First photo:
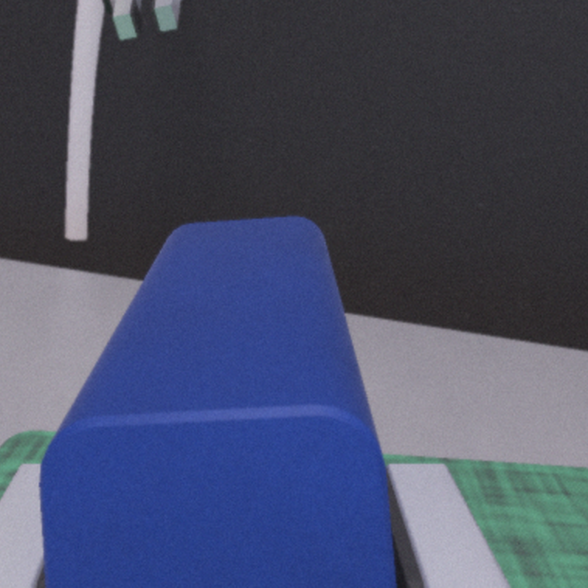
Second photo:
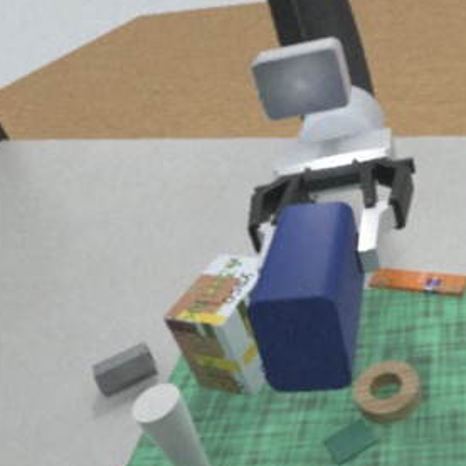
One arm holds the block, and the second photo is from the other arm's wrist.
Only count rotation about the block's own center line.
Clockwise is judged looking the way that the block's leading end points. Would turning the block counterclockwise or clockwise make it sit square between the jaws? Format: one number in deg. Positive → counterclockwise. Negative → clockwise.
-5

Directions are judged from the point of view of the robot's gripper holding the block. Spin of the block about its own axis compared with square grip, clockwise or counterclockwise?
counterclockwise

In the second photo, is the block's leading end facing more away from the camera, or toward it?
toward
